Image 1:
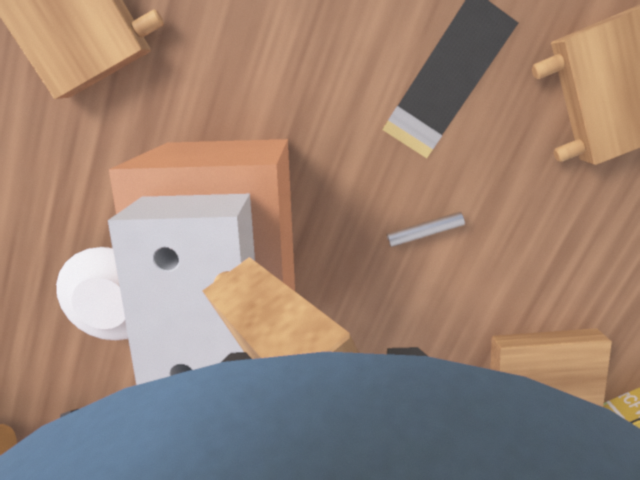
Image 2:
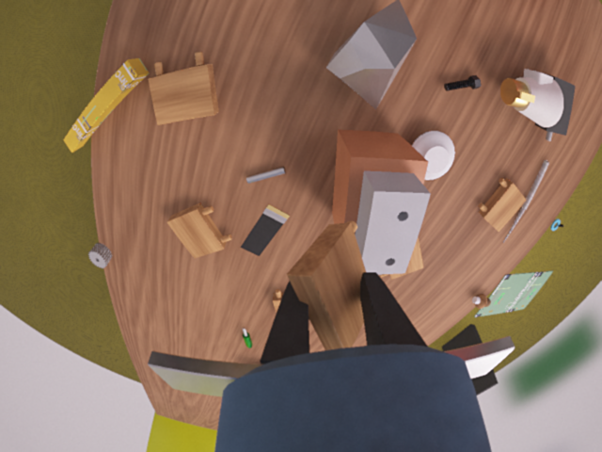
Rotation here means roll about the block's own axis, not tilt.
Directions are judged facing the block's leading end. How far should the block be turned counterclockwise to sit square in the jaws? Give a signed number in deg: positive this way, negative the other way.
+24.5
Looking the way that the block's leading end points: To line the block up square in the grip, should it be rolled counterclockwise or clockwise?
clockwise
